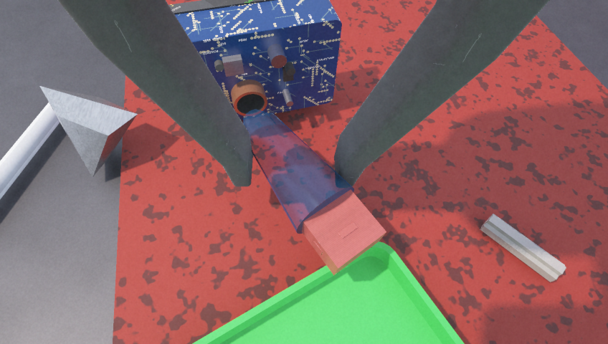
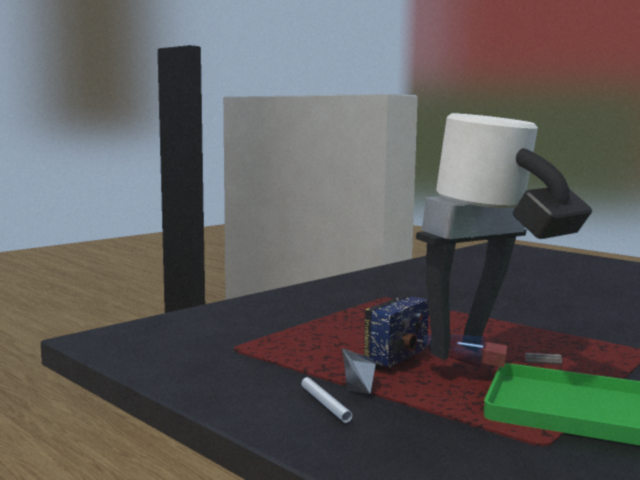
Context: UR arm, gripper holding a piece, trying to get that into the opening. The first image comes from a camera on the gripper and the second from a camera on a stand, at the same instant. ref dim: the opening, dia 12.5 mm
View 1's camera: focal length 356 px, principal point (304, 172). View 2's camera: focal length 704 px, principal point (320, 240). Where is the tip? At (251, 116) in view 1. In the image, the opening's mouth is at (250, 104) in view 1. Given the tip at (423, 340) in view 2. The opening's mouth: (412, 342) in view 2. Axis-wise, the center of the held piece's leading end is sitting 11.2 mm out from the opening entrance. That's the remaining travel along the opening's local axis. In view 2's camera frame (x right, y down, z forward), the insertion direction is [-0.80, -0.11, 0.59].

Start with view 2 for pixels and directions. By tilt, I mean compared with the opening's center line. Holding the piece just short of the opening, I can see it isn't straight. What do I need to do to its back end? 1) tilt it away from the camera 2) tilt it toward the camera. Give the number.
2

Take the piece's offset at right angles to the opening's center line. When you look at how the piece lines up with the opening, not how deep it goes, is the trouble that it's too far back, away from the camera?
No

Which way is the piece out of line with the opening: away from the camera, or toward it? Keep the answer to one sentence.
It is out of line toward the camera.

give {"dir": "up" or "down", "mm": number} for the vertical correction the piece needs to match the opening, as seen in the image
{"dir": "down", "mm": 3.9}
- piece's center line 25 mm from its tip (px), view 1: (285, 159)
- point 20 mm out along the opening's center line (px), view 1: (259, 138)
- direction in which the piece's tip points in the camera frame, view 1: [-0.59, -0.73, 0.34]
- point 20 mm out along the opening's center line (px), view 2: (432, 347)
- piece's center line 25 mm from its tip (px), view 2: (451, 346)
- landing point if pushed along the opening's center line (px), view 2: (412, 338)
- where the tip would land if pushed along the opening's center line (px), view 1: (246, 97)

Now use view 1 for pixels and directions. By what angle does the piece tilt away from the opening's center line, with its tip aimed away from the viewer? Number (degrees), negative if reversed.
-7.3

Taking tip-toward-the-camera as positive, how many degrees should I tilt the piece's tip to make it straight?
-7.3 degrees
